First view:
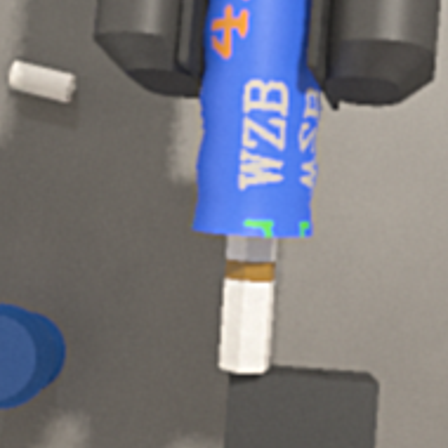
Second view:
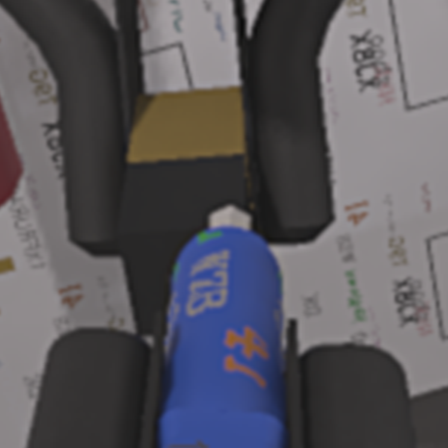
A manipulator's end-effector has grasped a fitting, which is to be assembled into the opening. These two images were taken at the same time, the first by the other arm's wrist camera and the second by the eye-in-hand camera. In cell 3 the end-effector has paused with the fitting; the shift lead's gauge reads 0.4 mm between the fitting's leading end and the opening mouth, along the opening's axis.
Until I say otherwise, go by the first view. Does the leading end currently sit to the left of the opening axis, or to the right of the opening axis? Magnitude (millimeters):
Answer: 4.6 mm left
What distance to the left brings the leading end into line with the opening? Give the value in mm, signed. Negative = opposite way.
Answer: -4.6
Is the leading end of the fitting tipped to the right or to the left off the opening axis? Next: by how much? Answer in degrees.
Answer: 0 degrees
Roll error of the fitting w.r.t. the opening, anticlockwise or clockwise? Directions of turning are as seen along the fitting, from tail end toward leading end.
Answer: Clockwise
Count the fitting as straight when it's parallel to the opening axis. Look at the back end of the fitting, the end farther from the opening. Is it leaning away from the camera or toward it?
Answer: Toward it
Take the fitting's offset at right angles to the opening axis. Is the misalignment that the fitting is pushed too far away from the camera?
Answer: No
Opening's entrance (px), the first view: [304, 371]
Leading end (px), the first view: [244, 368]
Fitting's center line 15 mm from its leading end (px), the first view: [257, 163]
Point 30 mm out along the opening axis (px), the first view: [331, 1]
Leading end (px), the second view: [230, 224]
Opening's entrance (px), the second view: [188, 283]
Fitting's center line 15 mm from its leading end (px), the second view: [226, 329]
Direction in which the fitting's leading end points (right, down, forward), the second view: [0.10, -0.33, 0.94]
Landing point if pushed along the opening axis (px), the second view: [230, 221]
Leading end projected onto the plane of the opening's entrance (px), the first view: [243, 373]
